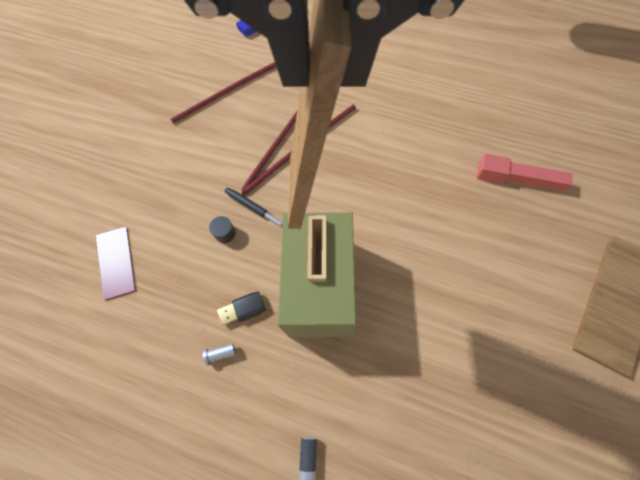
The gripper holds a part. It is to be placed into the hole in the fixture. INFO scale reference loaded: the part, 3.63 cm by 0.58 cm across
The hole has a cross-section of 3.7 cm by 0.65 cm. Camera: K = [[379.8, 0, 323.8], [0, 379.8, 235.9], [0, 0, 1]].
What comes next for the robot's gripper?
Swing the part's top 11.0° left, pivoting on its leading end. Shift the part 6.3 mm right and 1.9 mm towards the camera. Then guide it straight in.
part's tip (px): (295, 192)
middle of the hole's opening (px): (317, 246)
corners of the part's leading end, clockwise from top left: (290, 158), (302, 159), (300, 229), (287, 228)
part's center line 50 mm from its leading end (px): (309, 121)
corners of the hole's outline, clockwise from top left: (312, 219), (322, 218), (322, 274), (311, 274)
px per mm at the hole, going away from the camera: 1.5
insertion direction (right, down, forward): [0.03, 0.37, 0.93]
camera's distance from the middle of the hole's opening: 23.6 cm
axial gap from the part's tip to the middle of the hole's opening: 68.3 mm
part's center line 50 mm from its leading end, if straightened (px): (280, 121)
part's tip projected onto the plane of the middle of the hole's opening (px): (306, 245)
